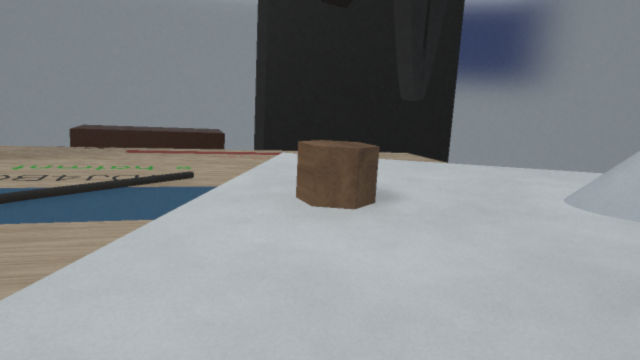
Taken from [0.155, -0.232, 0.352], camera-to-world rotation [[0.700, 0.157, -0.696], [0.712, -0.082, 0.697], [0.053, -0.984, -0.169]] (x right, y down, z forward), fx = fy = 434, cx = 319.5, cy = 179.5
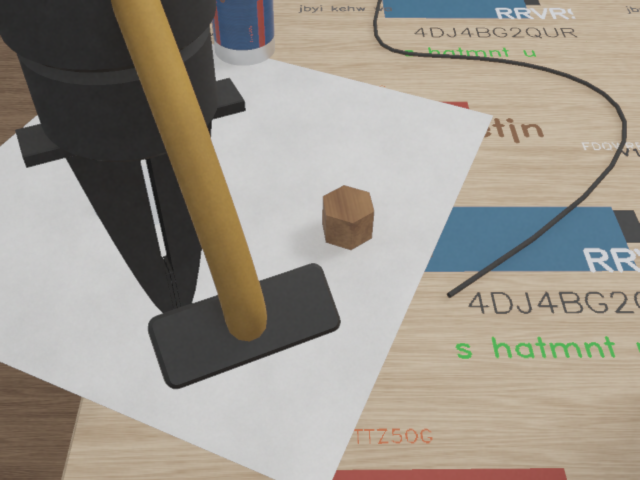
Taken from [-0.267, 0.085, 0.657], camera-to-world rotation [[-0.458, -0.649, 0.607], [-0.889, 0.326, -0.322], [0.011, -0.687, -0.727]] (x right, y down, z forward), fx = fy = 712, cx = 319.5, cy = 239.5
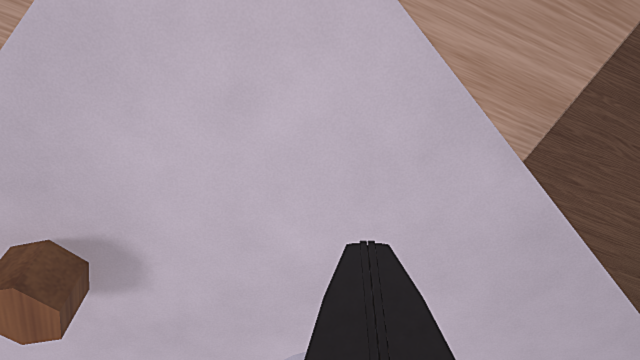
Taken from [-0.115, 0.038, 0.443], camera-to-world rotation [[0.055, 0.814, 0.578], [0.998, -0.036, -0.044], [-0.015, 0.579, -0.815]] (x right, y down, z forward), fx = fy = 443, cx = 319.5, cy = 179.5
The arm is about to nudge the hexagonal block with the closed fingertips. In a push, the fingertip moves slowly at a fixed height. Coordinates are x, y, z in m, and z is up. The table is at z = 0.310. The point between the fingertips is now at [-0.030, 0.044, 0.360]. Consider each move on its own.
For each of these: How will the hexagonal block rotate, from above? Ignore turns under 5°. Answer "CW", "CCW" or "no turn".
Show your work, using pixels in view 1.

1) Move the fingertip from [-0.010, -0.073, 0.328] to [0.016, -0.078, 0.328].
Center of mass: [336, 172]
Path: [314, 152] to [343, 158]
Looking along the push, its line passes 0.010 m left of the center of mass.
Pushing on the left turns it clockwise.
Answer: CW

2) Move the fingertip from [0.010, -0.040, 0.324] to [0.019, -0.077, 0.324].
Center of mass: [336, 172]
Path: [381, 160] to [349, 166]
The line of the push goes through the center of mass.
That leaves almost no lever to turn it.
Answer: no turn

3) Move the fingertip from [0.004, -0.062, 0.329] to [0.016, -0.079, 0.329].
Center of mass: [336, 172]
Path: [348, 152] to [342, 156]
The line of the push goes through the center of mass.
That leaves almost no lever to turn it.
Answer: no turn
